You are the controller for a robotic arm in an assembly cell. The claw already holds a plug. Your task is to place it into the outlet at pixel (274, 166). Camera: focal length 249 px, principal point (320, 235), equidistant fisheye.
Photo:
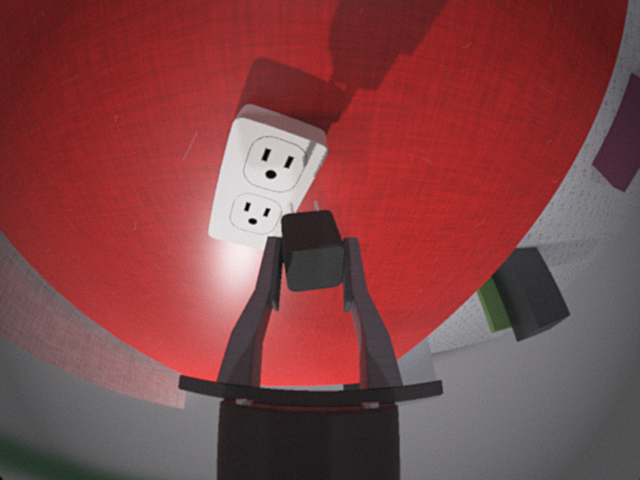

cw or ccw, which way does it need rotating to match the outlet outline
cw
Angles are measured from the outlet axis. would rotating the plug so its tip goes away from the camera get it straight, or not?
no
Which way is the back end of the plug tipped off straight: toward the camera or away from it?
The back end is tipped toward the camera.
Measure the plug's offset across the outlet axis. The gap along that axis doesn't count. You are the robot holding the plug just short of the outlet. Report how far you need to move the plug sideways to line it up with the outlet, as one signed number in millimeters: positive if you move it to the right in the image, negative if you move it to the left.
-17.8 mm
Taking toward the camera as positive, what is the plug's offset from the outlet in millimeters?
-20.8 mm
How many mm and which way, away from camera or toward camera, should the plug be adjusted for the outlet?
20.8 mm toward the camera.
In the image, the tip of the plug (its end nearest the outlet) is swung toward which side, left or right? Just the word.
left
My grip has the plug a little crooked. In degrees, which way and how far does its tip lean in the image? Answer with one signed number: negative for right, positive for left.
5°
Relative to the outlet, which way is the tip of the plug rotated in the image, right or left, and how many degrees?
Left, 5 degrees
